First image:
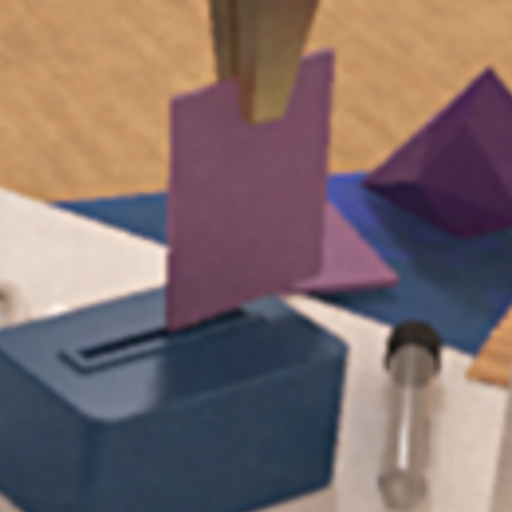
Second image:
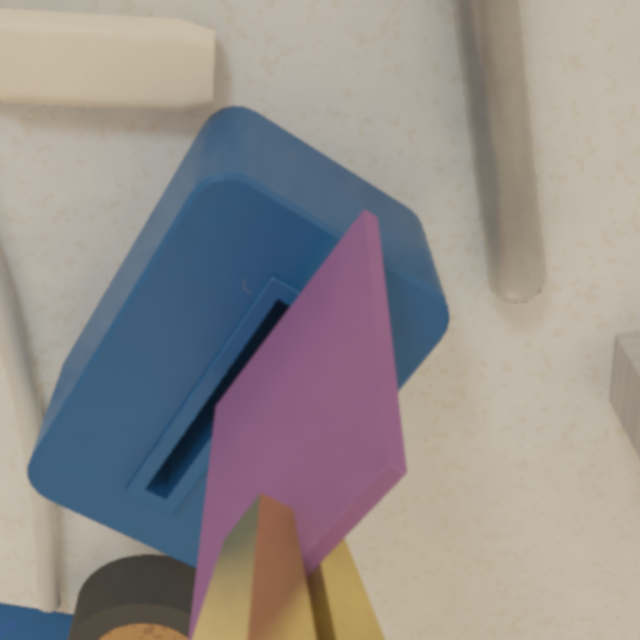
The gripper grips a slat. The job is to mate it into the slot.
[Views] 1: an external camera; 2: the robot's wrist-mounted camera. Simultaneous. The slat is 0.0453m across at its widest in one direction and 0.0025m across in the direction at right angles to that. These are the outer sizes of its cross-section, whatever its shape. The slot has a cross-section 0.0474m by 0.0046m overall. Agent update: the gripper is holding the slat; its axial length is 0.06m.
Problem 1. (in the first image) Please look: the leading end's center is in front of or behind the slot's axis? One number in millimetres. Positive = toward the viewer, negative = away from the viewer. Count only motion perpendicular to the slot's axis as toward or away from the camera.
-14
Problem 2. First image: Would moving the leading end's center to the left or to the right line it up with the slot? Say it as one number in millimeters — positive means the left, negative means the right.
18
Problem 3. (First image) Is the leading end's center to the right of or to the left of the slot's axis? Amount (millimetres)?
18 mm right
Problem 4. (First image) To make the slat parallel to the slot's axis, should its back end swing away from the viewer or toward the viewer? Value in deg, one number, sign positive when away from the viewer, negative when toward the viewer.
4
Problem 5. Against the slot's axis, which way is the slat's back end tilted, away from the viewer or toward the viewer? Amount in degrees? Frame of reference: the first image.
4 degrees toward
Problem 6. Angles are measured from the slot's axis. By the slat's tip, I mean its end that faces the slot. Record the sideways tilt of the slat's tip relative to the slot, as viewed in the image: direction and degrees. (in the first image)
Right, 3°
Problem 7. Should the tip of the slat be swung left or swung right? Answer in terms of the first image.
It should be swung left.
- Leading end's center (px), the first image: (244, 301)
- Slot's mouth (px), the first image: (164, 332)
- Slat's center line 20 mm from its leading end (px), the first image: (247, 227)
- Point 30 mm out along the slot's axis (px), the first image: (174, 216)
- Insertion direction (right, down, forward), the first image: [-0.04, 0.89, 0.46]
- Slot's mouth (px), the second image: (218, 406)
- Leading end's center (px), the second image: (290, 317)
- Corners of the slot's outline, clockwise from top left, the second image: (277, 299), (301, 312), (166, 500), (144, 490)
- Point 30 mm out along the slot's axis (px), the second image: (209, 512)
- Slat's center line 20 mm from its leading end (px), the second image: (289, 389)
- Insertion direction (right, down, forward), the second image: [0.00, -0.57, 0.82]
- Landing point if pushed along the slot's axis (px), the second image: (290, 310)
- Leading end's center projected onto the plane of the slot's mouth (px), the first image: (243, 311)
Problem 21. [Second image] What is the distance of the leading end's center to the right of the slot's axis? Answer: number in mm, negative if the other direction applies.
12
